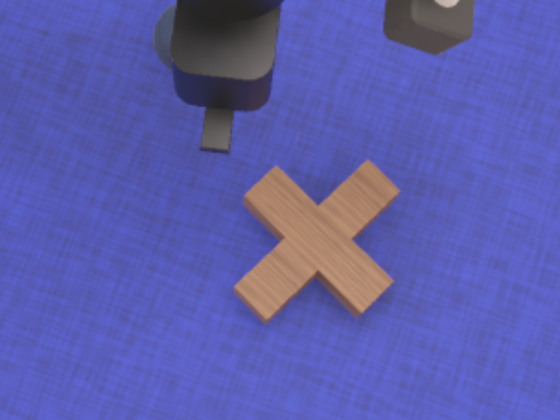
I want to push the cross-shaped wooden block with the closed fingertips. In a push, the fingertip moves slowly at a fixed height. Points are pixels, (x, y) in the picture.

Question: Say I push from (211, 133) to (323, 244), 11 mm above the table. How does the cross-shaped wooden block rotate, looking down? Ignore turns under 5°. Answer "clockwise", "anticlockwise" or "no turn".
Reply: no turn
